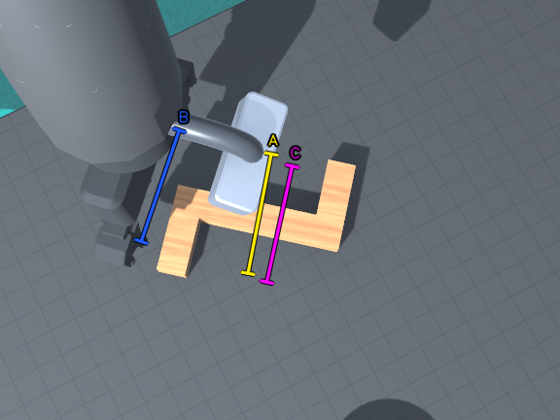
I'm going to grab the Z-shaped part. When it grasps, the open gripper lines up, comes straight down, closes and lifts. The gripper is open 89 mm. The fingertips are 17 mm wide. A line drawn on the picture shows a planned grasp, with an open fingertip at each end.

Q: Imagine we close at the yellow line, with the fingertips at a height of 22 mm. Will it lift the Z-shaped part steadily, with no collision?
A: No.
